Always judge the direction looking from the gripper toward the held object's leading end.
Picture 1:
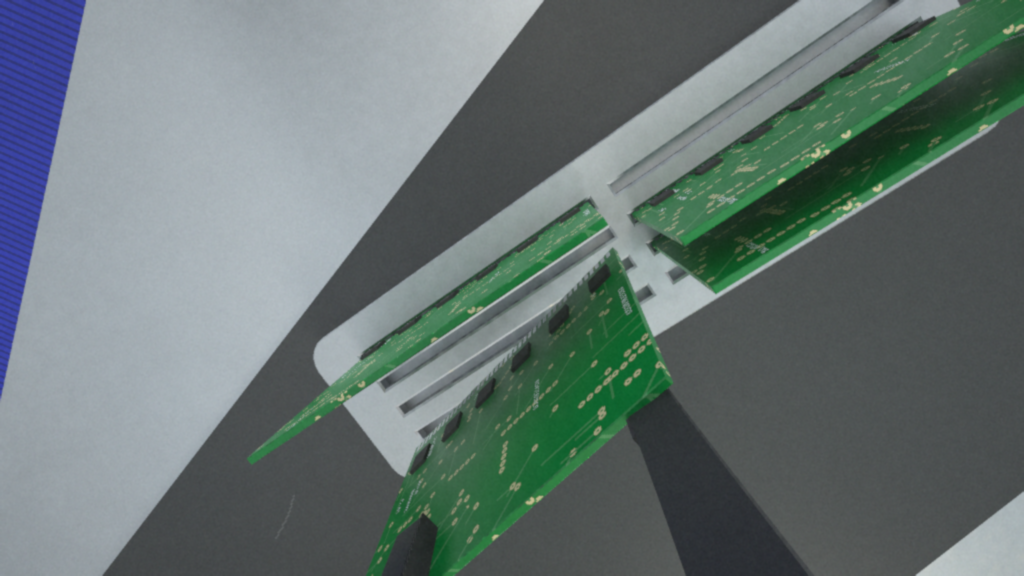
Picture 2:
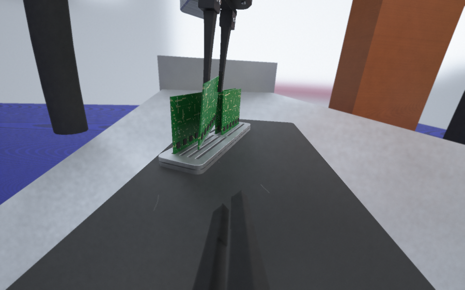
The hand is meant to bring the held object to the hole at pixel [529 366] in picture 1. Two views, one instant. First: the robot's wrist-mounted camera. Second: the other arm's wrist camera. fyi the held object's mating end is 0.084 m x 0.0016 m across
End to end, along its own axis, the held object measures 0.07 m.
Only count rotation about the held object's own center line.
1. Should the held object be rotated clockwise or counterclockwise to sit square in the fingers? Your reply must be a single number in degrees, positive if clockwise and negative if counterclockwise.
8
